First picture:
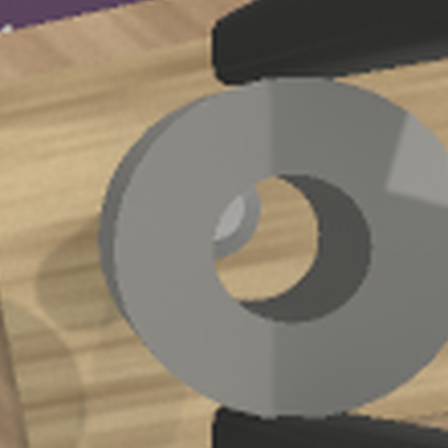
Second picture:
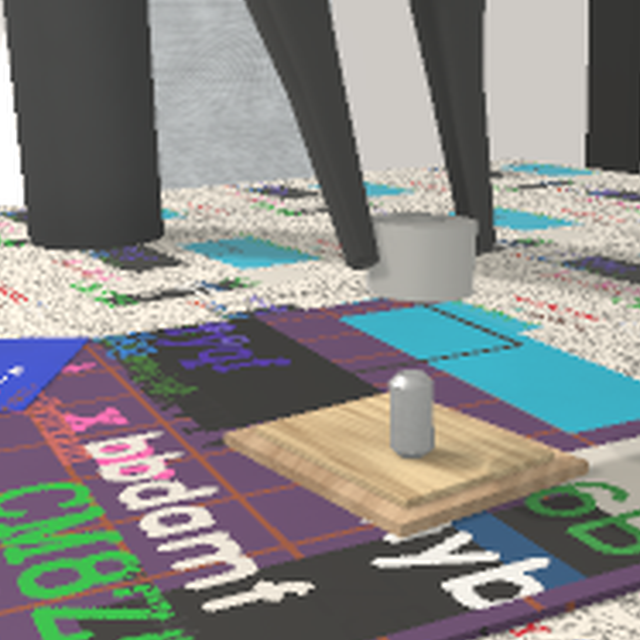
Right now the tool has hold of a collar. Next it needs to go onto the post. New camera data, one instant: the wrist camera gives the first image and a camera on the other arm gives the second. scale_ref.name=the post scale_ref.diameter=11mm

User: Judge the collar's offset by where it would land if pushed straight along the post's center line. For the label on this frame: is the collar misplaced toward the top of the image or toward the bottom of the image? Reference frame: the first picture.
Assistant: Bottom
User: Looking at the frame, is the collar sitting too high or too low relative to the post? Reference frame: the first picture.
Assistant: Too low
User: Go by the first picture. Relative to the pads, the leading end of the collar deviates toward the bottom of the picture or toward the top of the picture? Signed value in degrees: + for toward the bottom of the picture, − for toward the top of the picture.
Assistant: -3
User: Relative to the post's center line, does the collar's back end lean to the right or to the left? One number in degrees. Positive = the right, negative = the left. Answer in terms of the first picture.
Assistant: 0
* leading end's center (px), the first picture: (250, 236)
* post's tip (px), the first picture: (208, 207)
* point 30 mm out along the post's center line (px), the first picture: (264, 197)
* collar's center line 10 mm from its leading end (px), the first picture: (272, 243)
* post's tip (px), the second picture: (411, 373)
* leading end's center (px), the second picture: (419, 291)
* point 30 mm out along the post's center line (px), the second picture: (408, 254)
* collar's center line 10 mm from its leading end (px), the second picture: (421, 251)
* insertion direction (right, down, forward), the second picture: [0.01, 0.96, 0.29]
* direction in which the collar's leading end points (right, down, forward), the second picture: [-0.04, 0.96, 0.26]
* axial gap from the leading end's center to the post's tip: 20.4 mm
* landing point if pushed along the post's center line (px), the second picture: (421, 371)
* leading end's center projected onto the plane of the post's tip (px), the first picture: (214, 238)
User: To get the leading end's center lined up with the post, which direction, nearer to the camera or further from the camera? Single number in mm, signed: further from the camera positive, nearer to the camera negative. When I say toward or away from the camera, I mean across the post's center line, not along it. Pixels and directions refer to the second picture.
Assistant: -1.9
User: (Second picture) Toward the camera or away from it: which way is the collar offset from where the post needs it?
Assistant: Away
